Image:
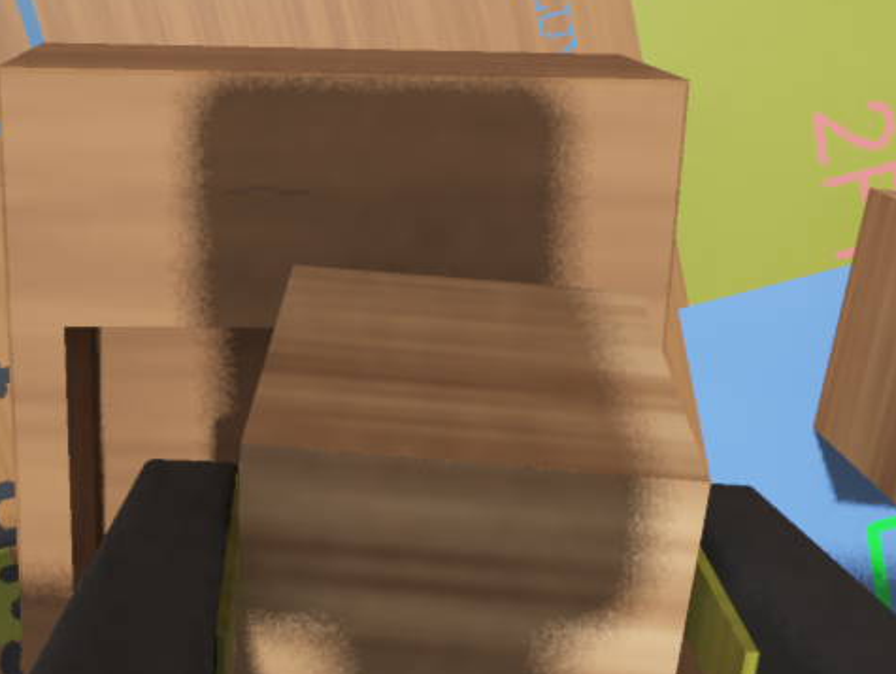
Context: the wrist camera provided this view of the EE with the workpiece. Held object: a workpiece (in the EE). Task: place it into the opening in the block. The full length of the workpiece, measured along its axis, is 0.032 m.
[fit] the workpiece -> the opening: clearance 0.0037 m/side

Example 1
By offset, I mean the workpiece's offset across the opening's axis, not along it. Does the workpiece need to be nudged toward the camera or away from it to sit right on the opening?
Away from it
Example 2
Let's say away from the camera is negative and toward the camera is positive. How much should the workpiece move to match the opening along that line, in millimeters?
-8.9 mm
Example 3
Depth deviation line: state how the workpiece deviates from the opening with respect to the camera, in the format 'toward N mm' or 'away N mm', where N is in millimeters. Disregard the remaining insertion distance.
toward 8.9 mm
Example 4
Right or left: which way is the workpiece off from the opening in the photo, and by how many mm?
Right, 18.9 mm
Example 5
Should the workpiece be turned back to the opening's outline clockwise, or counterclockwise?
counterclockwise
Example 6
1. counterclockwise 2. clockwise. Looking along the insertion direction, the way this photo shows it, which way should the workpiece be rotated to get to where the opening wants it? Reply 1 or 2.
1
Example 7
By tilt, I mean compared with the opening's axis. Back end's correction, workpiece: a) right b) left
a
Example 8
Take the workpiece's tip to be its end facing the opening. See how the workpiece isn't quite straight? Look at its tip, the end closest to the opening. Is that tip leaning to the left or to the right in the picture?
Right
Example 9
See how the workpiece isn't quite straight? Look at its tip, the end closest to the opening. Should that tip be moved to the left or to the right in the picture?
Left
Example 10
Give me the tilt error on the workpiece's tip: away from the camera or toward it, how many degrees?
Toward the camera, 5°
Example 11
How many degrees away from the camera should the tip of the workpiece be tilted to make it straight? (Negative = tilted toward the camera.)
5°
